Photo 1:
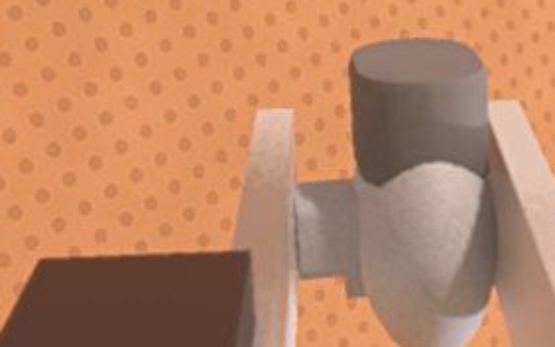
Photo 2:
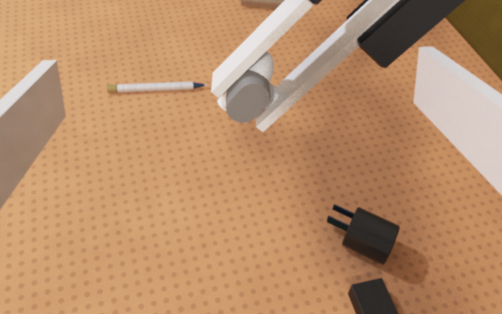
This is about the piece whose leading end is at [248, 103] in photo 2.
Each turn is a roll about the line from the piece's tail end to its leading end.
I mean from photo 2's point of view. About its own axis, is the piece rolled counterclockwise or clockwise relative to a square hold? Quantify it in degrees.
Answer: counterclockwise, 5°
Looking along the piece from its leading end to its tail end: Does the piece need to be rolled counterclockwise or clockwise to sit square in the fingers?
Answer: clockwise
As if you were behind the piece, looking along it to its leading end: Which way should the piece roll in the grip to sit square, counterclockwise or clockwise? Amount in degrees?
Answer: counterclockwise, 5°
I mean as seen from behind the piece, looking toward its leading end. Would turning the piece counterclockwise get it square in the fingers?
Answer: yes
